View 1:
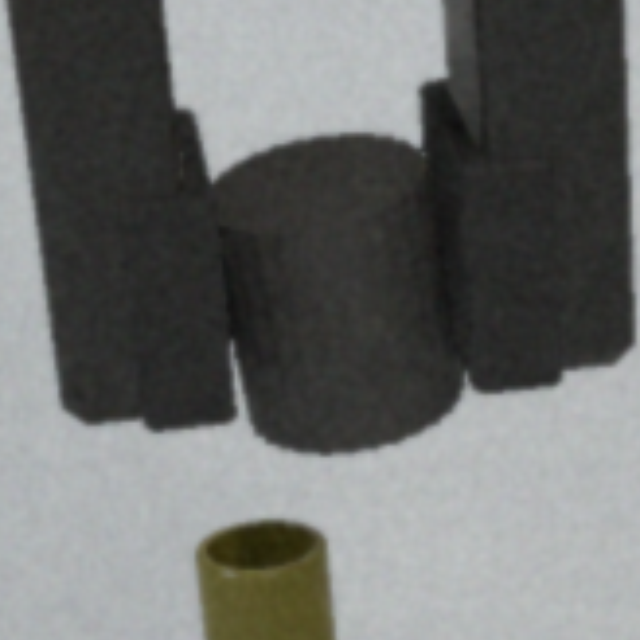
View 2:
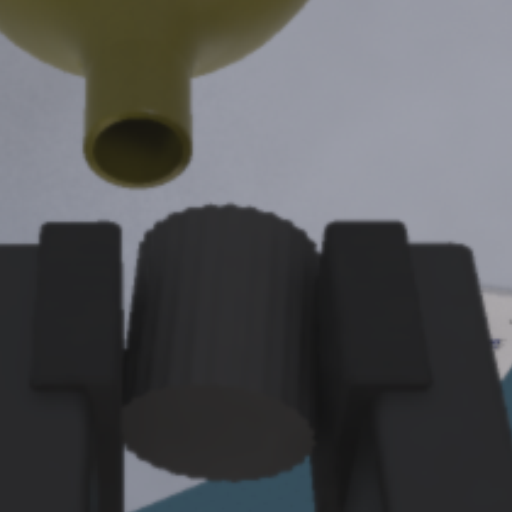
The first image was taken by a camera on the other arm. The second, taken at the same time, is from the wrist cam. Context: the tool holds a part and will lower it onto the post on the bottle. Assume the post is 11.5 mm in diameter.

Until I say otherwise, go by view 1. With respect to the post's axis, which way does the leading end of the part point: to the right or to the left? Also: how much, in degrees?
Right, 6°
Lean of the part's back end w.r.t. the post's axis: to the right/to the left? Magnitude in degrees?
Left, 6°
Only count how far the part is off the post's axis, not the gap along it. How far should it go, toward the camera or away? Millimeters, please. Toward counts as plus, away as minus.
-1.9 mm
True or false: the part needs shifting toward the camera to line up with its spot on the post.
False
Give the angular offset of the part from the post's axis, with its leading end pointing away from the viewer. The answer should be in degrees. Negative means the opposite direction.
6
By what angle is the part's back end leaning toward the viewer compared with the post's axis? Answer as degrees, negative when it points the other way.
6
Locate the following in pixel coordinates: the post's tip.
x=260, y=546
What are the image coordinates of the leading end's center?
x=357, y=399
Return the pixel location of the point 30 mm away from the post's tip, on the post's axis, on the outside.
x=225, y=208
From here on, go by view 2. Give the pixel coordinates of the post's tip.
x=138, y=151
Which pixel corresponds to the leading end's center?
x=229, y=261
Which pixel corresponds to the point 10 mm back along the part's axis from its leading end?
x=222, y=346
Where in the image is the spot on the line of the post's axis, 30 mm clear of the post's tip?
x=136, y=382
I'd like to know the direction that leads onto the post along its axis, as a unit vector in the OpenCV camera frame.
[0.00, -0.76, 0.65]
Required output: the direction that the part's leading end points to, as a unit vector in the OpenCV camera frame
[0.10, -0.82, 0.57]
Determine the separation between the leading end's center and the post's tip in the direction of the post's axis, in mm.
13.3 mm
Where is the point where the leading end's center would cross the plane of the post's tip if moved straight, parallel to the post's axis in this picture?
x=224, y=168
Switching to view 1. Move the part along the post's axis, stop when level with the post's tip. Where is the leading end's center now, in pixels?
x=369, y=545
